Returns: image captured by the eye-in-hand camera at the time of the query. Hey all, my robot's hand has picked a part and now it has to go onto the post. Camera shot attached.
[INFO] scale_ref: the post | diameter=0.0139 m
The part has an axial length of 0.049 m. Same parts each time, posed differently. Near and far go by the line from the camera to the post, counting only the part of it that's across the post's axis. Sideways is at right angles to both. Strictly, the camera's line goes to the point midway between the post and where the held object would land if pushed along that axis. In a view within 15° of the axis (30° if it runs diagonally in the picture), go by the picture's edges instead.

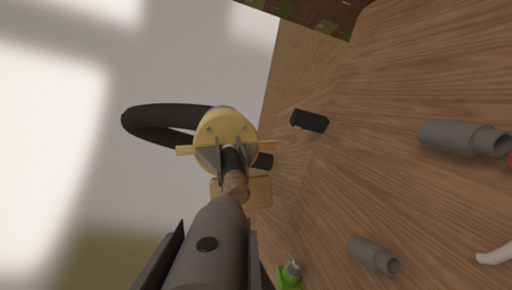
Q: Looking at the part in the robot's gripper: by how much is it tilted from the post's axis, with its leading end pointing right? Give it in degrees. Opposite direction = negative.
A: 9

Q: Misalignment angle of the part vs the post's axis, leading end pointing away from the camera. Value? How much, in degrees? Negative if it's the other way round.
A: 4
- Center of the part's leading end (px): (224,213)
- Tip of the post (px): (238,195)
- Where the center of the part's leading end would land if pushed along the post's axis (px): (223,198)
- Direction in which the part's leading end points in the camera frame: [0.00, -0.22, 0.98]
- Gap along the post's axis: 0.015 m

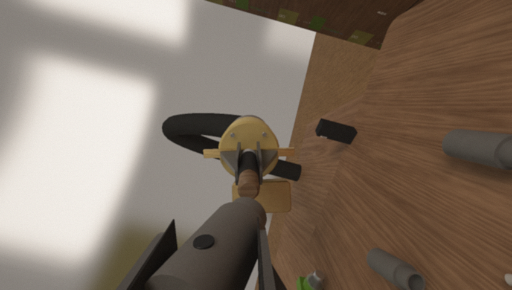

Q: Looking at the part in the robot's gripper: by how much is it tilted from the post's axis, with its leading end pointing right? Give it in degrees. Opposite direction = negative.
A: 20

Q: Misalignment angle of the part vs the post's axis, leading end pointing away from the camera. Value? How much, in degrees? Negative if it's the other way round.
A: 0

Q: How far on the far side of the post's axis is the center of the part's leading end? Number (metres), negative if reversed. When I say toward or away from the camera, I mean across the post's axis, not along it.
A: -0.003
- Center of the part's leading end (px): (247,215)
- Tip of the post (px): (248,191)
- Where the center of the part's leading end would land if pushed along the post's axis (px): (248,186)
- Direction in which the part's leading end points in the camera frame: [0.33, -0.21, 0.92]
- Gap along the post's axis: 0.033 m

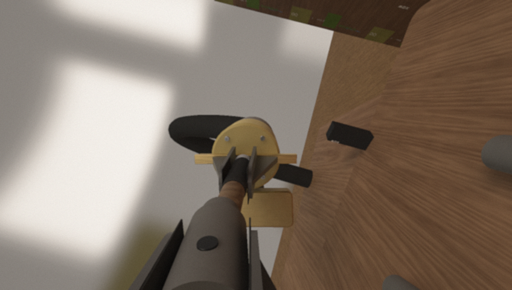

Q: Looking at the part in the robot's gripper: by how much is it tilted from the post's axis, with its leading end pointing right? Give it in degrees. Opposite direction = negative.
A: -6

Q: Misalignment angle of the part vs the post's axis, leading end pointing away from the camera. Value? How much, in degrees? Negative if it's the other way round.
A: 2
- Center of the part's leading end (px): (220,214)
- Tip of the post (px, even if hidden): (227,209)
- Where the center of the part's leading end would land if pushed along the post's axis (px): (223,207)
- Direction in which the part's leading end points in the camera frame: [-0.05, -0.20, 0.98]
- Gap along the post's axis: 0.006 m

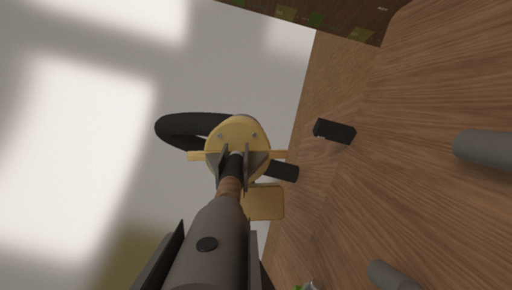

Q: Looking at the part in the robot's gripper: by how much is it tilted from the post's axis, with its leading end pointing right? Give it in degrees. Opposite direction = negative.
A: 0

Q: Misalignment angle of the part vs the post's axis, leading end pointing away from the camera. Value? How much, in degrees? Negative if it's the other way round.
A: 0

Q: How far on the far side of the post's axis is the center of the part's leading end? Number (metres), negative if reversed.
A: 0.000
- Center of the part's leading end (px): (224,213)
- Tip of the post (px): (226,202)
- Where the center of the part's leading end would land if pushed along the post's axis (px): (226,202)
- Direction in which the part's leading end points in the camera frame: [0.00, -0.22, 0.98]
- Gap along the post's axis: 0.011 m

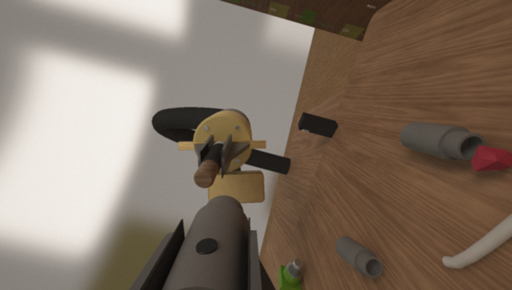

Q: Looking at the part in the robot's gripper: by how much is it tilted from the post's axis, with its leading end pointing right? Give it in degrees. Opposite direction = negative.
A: 0

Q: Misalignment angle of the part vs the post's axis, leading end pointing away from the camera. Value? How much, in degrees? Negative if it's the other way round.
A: 0

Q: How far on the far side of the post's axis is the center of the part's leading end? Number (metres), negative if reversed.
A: -0.007
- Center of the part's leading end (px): (224,212)
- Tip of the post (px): (203,179)
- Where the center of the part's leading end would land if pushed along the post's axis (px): (231,178)
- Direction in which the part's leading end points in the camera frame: [0.00, -0.24, 0.97]
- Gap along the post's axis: 0.041 m

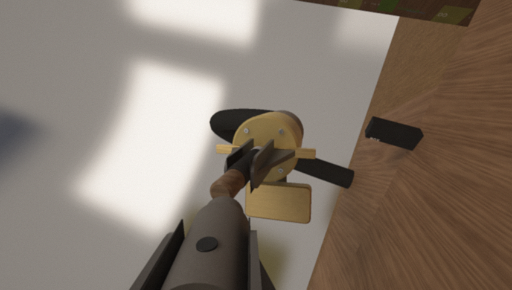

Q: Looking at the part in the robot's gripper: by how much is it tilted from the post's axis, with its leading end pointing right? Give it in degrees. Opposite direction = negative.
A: -13

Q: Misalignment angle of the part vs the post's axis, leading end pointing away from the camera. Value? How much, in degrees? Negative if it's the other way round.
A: 11
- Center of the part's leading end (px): (224,213)
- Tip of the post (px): (220,194)
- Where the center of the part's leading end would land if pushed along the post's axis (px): (233,202)
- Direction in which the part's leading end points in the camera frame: [0.00, -0.22, 0.98]
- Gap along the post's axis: 0.012 m

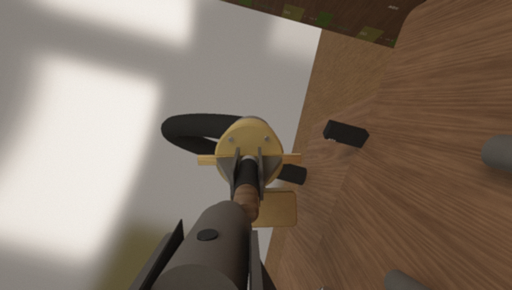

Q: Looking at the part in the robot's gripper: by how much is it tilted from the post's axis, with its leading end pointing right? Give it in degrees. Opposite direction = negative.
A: 3

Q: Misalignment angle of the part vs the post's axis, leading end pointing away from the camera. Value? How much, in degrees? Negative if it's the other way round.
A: 7

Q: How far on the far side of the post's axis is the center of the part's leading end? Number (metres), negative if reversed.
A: 0.001
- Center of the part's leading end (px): (228,218)
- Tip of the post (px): (244,213)
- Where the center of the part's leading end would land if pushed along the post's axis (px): (229,214)
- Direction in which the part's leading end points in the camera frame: [0.06, -0.10, 0.99]
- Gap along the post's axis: 0.004 m

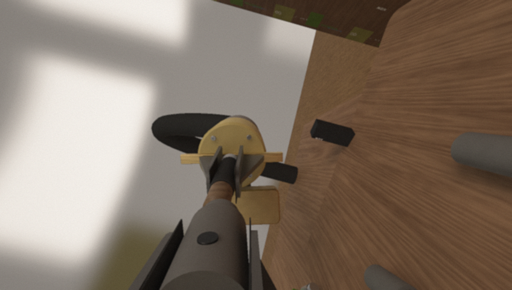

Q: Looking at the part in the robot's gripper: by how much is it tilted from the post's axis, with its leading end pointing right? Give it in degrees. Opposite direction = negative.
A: -2

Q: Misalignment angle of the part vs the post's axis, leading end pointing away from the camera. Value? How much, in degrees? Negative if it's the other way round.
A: 5

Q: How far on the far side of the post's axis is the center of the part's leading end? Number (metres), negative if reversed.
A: -0.001
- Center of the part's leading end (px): (220,217)
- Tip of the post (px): (215,209)
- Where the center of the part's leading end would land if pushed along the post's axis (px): (222,209)
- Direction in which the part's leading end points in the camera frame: [-0.05, -0.14, 0.99]
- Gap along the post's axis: 0.007 m
